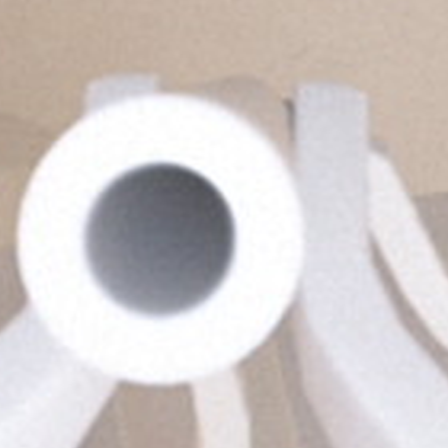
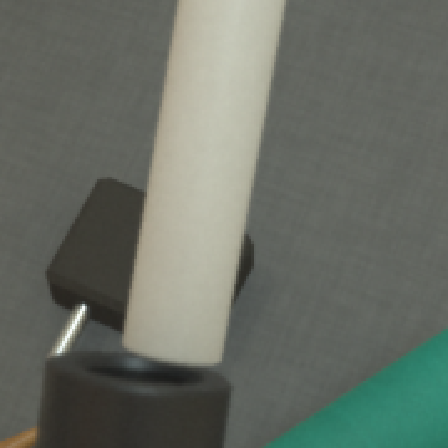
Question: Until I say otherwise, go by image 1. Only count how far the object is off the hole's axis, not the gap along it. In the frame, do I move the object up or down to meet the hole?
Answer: down

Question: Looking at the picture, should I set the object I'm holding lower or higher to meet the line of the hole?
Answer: lower

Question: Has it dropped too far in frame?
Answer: No

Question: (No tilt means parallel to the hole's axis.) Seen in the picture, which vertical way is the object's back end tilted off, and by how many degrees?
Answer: Down, 1.5°

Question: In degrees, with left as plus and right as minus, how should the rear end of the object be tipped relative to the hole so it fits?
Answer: +2.6°

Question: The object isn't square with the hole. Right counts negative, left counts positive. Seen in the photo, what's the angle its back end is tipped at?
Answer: -2.6°

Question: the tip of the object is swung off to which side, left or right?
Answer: left
